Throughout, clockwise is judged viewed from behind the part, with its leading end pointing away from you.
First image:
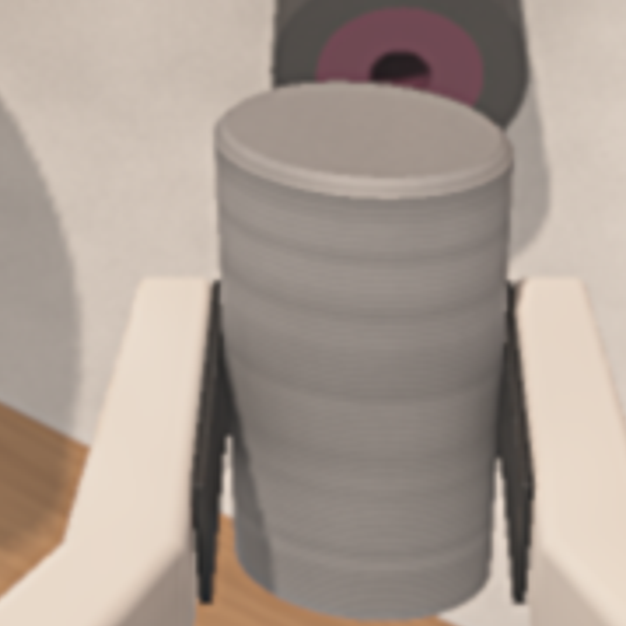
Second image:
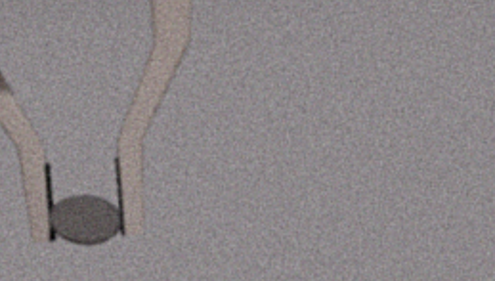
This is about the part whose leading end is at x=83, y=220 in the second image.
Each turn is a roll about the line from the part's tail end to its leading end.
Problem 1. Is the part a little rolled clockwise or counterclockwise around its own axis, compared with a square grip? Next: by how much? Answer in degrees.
counterclockwise, 14.0°

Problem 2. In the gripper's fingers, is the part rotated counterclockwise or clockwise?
counterclockwise

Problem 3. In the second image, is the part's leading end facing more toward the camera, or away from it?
toward
